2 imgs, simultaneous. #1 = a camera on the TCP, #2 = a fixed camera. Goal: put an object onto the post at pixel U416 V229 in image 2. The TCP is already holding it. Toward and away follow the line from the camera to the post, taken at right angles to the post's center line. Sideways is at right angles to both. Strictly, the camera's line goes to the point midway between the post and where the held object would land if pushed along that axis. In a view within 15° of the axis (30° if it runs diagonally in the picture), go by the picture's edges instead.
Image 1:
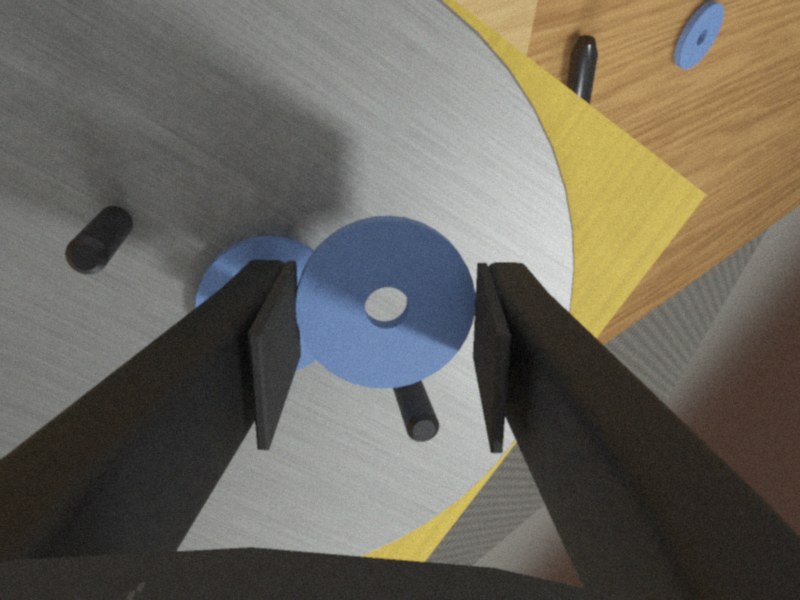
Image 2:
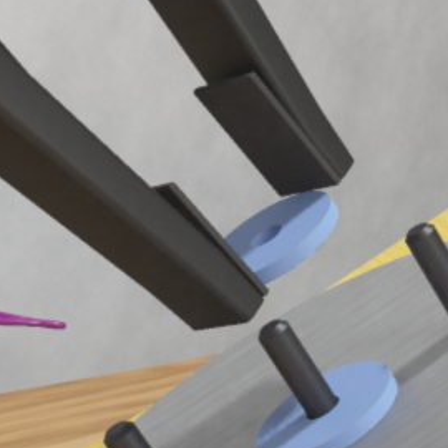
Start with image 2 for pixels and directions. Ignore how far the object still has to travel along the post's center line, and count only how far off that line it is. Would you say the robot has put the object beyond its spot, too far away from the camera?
Yes
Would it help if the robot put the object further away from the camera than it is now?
No
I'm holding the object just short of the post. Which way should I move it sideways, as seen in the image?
Right.
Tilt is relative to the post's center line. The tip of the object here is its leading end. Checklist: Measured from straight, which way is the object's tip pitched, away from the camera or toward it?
The tip is pitched 2° away from the camera.
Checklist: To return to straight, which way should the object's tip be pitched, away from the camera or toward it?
The tip should be pitched 2° toward the camera.
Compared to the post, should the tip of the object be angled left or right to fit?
Left.
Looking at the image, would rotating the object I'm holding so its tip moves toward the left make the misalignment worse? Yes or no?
No
